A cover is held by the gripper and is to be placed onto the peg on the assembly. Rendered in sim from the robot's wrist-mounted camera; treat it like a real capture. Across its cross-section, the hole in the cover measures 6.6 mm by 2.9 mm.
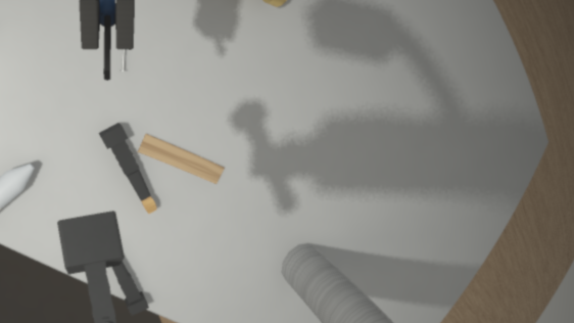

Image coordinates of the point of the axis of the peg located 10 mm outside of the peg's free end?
(106, 101)
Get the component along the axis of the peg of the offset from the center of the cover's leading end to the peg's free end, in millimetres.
52.8
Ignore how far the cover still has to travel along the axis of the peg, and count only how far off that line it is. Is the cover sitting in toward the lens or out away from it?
in
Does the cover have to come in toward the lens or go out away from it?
out
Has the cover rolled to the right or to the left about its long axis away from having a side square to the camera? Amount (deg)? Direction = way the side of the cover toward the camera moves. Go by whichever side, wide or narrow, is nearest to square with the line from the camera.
1.9 degrees right
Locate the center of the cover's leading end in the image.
(86, 223)
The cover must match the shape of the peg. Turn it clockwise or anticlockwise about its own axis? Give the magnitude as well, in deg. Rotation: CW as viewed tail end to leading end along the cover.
2.7 degrees anticlockwise
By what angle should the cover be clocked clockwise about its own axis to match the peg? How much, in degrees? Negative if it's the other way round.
-2.7
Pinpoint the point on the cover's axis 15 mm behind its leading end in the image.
(97, 281)
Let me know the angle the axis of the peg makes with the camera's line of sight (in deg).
56.4
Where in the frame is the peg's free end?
(107, 75)
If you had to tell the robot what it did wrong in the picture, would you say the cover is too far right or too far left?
I'd say it's too far left.
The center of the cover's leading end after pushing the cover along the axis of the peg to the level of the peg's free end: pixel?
(91, 50)
